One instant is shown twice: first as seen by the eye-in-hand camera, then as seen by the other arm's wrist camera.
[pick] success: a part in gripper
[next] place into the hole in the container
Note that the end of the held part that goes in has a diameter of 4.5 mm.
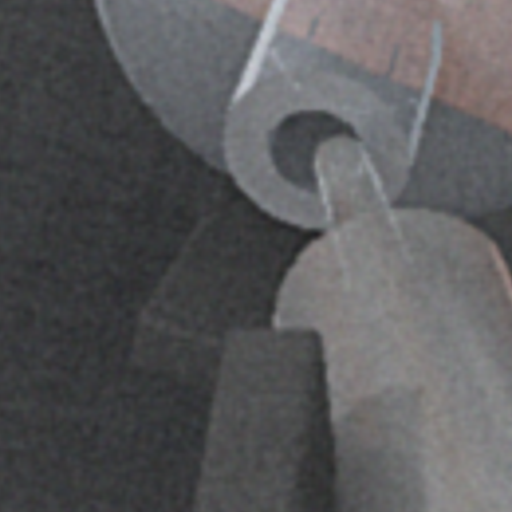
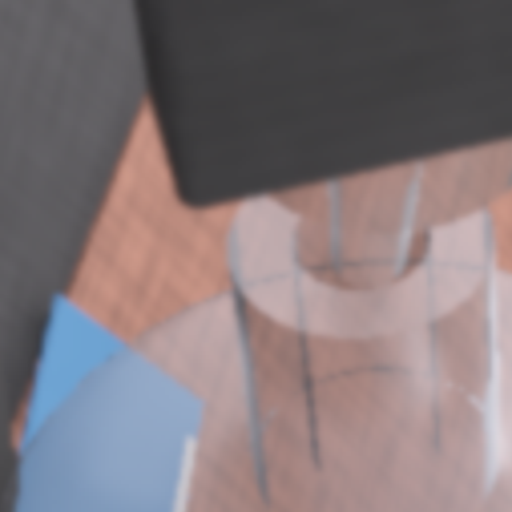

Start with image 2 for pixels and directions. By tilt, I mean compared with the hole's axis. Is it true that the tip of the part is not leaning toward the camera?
Yes

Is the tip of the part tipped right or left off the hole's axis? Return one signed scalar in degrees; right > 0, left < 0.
-3

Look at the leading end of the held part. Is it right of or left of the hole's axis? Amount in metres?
right, 0.0003 m

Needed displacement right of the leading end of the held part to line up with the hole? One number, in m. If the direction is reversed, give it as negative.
-0.0003

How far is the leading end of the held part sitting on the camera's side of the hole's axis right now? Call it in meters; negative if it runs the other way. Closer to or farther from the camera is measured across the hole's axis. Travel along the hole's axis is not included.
0.0018

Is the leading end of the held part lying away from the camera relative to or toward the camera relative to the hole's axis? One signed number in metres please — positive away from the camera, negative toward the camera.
-0.0018
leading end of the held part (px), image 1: (339, 158)
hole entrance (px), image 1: (316, 151)
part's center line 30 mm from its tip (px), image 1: (432, 418)
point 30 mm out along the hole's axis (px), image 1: (226, 416)
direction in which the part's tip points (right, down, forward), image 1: [-0.27, -0.58, 0.76]
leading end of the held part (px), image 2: (368, 254)
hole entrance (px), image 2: (361, 240)
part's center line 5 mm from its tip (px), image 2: (372, 209)
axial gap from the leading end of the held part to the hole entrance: 0.0007 m
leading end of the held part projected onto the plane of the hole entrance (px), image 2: (369, 265)
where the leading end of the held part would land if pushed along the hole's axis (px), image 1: (341, 152)

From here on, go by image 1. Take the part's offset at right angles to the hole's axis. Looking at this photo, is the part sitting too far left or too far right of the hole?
It's sitting too far right.
